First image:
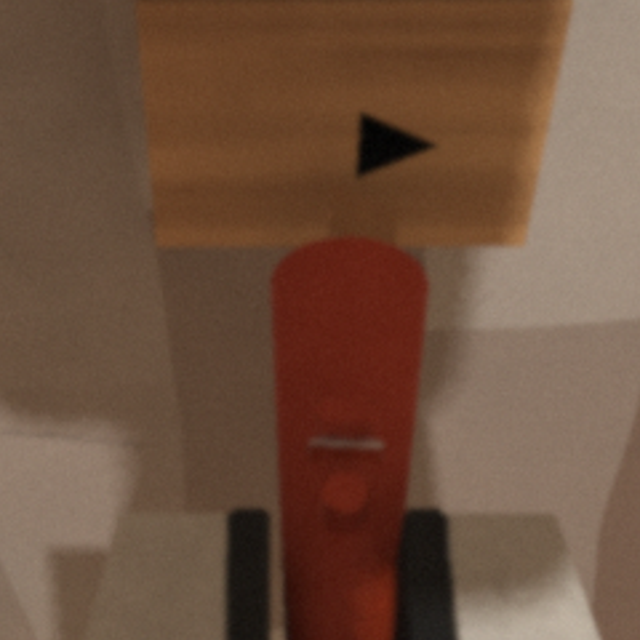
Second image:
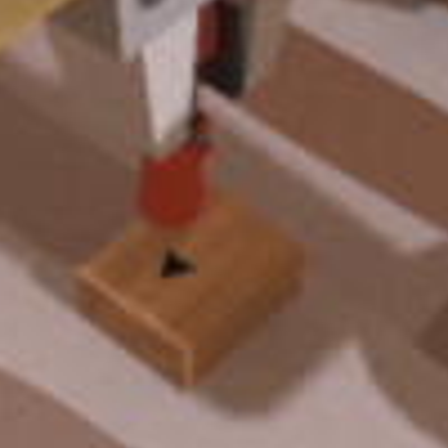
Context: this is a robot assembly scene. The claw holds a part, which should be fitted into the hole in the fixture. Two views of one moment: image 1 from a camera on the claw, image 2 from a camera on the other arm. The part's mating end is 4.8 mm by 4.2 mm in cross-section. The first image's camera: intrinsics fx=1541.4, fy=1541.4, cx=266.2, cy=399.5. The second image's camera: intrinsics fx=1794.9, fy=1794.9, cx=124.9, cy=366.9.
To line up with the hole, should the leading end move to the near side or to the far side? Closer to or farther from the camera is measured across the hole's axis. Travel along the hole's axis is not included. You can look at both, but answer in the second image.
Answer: Near side
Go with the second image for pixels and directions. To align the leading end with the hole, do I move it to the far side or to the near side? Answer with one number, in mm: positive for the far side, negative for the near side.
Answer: -3.6
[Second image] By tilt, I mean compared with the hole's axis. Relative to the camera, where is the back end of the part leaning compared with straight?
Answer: Away from the camera
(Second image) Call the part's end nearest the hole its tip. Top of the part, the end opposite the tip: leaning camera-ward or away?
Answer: Away
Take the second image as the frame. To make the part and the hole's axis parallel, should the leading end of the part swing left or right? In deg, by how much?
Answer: 2° right
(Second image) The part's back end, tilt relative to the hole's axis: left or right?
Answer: Right
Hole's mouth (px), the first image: [384, 145]
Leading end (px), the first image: [352, 207]
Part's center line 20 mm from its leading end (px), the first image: [343, 469]
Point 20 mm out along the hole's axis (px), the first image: [401, 401]
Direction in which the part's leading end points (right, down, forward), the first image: [0.06, -0.81, 0.58]
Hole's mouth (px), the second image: [174, 266]
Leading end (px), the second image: [167, 235]
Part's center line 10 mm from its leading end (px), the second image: [170, 185]
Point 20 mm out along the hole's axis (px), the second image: [176, 168]
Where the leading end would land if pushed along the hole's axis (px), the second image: [167, 246]
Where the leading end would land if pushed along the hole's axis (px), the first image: [351, 181]
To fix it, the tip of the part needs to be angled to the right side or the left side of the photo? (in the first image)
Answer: It needs to be angled to the left side.
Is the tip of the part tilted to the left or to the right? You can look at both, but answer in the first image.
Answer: The tip is tilted to the right.
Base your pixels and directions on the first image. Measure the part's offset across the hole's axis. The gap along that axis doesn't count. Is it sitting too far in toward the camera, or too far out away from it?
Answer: Too far out away from it
